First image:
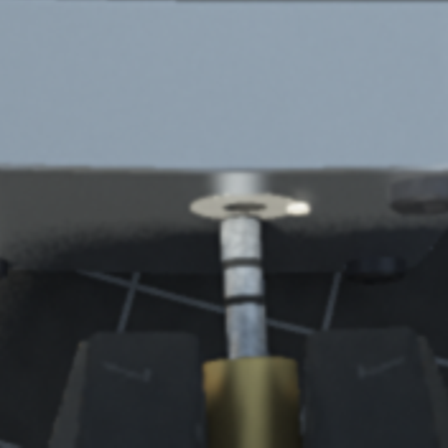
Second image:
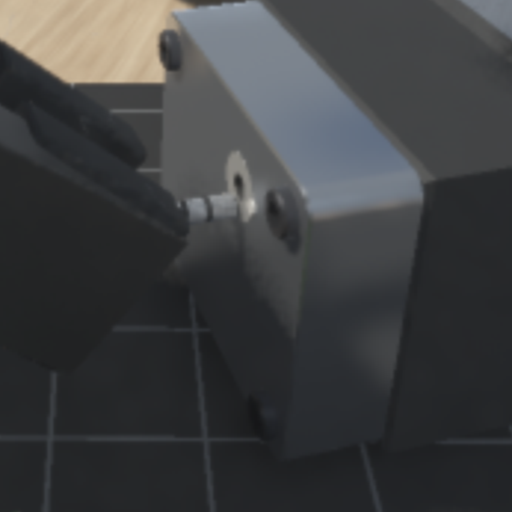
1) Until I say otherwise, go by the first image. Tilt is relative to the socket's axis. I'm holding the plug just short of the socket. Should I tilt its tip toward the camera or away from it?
Toward the camera.
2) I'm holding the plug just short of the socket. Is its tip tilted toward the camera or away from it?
Away from the camera.
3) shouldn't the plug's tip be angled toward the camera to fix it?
yes
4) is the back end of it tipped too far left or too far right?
right
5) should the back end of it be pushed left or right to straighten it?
left
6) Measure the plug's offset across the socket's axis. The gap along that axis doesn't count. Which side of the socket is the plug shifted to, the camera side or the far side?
The far side, 3.4 mm.
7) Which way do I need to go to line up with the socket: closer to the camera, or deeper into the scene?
Closer to the camera.
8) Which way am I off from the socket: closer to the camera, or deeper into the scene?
Deeper into the scene.
